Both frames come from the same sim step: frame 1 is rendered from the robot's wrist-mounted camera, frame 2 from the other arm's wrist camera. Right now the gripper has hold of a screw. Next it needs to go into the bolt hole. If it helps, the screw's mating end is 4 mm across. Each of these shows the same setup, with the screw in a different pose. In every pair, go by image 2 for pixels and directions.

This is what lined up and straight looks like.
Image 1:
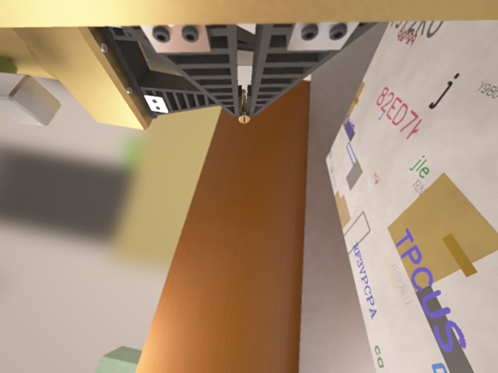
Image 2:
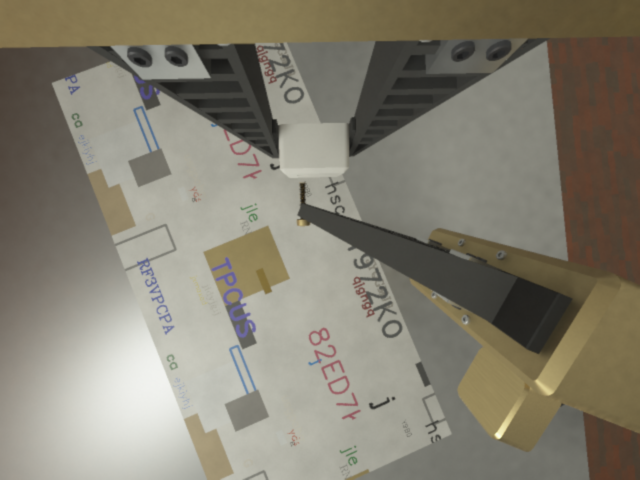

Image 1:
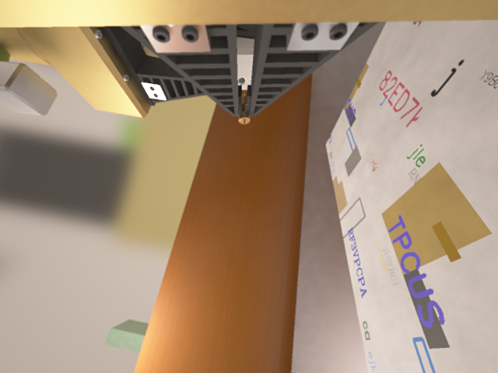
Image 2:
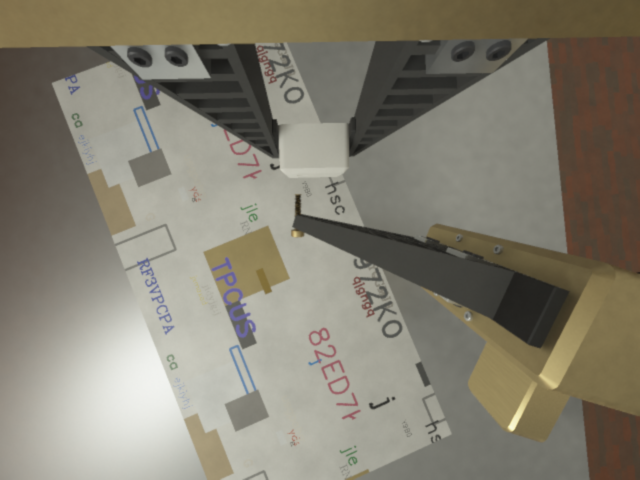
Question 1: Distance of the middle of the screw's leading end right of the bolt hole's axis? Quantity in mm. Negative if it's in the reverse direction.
-2.5
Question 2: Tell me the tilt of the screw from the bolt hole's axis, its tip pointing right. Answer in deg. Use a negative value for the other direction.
3
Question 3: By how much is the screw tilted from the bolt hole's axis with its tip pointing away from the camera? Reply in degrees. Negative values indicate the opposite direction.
-2
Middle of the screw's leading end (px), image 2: (298, 194)
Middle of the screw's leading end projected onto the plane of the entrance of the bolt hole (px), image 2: (297, 175)

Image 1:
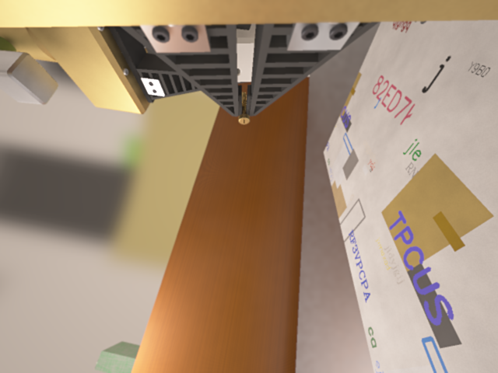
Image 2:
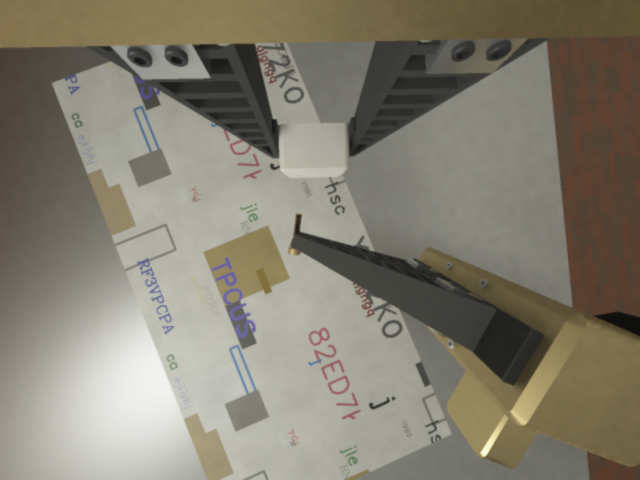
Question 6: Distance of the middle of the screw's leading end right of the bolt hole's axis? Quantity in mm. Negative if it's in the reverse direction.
-2.4
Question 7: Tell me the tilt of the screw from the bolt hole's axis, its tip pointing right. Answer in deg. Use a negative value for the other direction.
8
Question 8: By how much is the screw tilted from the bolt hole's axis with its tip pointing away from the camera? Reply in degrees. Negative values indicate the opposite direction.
0
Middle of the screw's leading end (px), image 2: (298, 213)
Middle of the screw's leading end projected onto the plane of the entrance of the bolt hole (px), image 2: (297, 176)

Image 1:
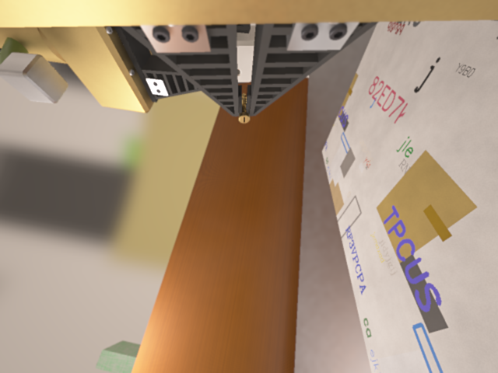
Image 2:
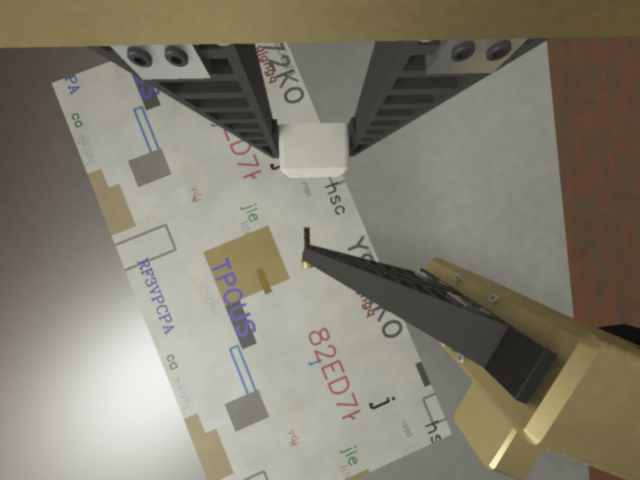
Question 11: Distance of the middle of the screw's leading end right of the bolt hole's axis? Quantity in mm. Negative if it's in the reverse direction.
1.7
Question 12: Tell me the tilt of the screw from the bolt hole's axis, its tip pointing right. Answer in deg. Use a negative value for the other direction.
0
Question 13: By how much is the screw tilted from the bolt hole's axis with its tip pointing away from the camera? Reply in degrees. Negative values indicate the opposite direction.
0
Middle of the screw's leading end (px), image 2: (306, 227)
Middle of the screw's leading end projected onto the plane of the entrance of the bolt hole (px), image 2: (305, 176)

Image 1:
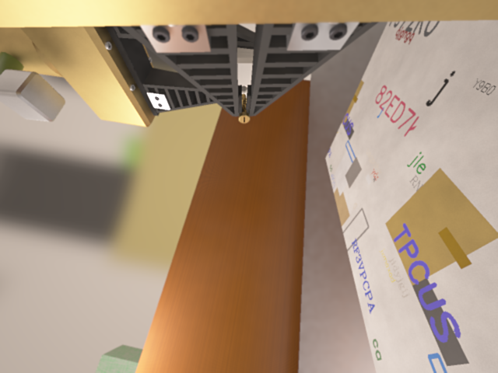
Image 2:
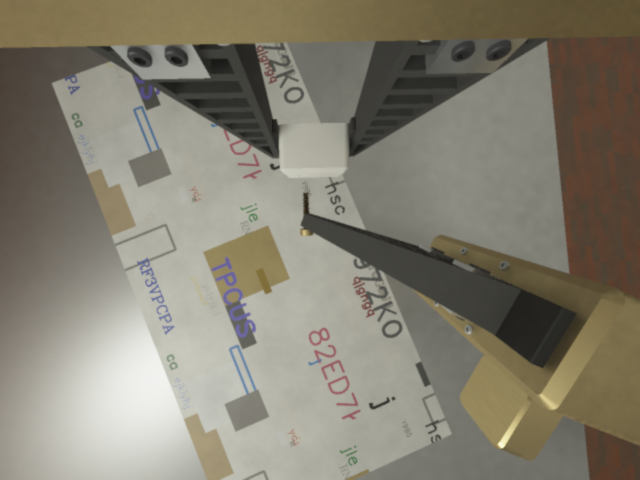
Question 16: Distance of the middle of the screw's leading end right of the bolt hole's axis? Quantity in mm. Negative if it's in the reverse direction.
1.7
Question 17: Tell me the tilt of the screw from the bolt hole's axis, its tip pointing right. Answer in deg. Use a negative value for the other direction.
0
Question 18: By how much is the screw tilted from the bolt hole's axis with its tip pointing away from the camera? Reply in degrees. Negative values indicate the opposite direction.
0
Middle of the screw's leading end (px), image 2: (305, 192)
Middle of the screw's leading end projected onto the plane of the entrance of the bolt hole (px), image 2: (305, 175)
